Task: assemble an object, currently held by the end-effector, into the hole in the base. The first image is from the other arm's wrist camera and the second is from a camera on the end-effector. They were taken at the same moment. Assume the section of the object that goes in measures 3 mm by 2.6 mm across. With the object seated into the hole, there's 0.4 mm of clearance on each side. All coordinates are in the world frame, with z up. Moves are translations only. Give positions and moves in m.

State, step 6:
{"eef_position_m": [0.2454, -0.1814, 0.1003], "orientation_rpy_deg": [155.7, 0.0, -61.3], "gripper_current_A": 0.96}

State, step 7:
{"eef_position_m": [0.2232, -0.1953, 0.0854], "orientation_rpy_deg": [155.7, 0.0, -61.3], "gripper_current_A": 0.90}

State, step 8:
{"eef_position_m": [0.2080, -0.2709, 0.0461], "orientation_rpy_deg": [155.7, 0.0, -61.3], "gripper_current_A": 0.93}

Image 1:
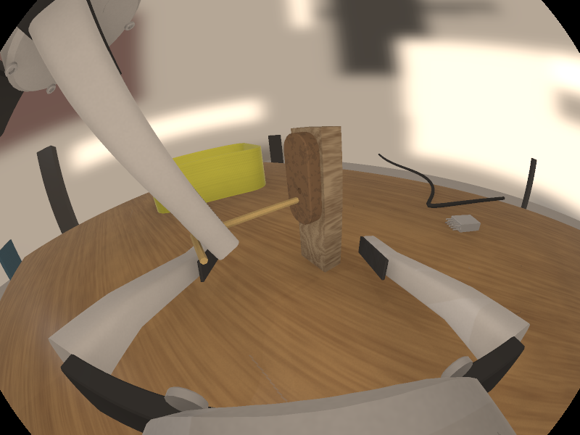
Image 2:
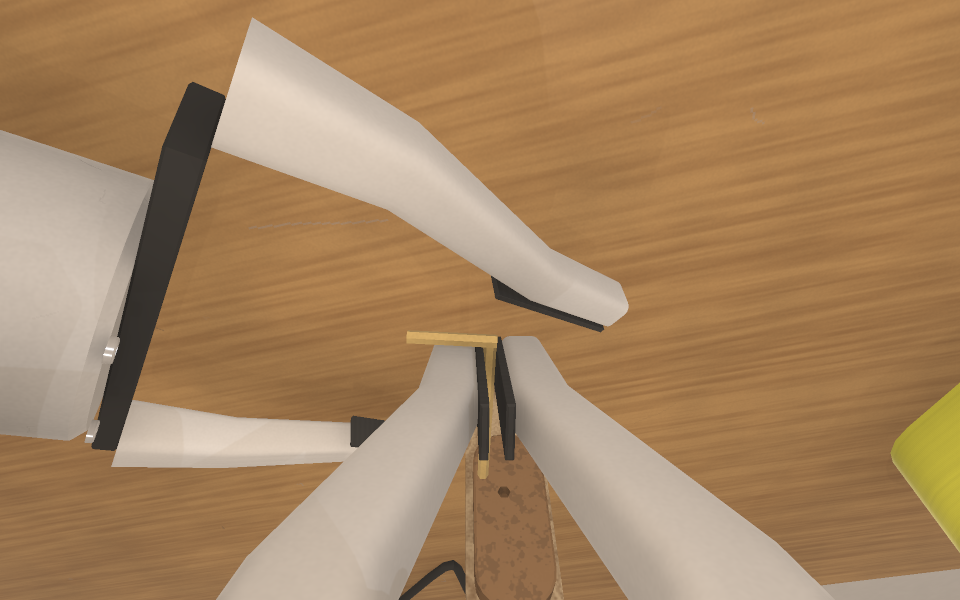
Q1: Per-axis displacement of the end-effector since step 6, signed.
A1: [-0.0374, -0.0895, -0.0542]
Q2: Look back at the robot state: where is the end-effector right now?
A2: [0.2080, -0.2709, 0.0461]
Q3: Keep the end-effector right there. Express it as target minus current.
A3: [0.0000, 0.0000, 0.0000]
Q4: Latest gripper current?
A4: 0.93 A
